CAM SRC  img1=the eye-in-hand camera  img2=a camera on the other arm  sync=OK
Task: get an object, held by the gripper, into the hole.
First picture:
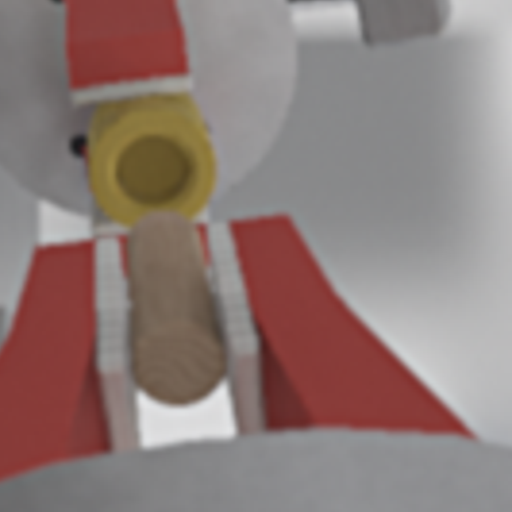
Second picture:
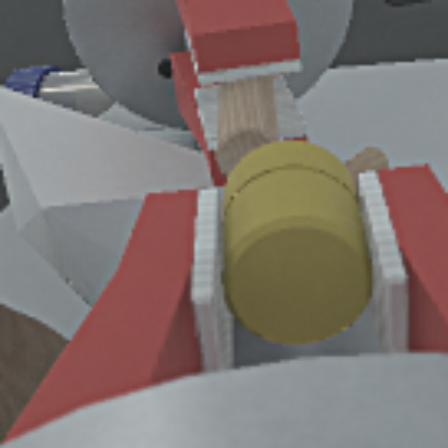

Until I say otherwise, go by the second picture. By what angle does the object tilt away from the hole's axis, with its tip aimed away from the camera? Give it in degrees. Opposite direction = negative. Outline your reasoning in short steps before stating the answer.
Tip at [248, 157]
30 mm back along its center line: [246, 90]
If it were straight, that would be at [246, 89]
The difference has a component of 0.9 px further from the camera
At about 5.07 px/mm, that's 0.9 / 5.07 = 0.2 mm
Its tail end leans asin(0.2 / 30) = 0° that way
Answer: 0

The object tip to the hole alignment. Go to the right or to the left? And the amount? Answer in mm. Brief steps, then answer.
Tip at [248, 157], hole at [289, 198]
Gap along the axis ≈ 15.5 mm
Pushed straight in, it lands at [249, 202]
Its miss has a component of 39.8 px to the left
Scale that way ≈ 7.02 px/mm
Offset = 39.8 / 7.02 = 5.7 mm
Answer: 5.7 mm right
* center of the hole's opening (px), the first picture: [153, 172]
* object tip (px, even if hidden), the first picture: [163, 245]
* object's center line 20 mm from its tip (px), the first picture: [170, 301]
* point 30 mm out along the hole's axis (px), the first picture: [163, 241]
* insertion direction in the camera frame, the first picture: [-0.05, -0.18, 0.98]
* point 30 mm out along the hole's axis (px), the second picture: [280, 119]
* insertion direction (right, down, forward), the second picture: [0.01, 0.34, -0.94]
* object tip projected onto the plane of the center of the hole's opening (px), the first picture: [158, 209]

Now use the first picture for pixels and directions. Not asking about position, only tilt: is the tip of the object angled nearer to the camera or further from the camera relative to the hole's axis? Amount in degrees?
0°
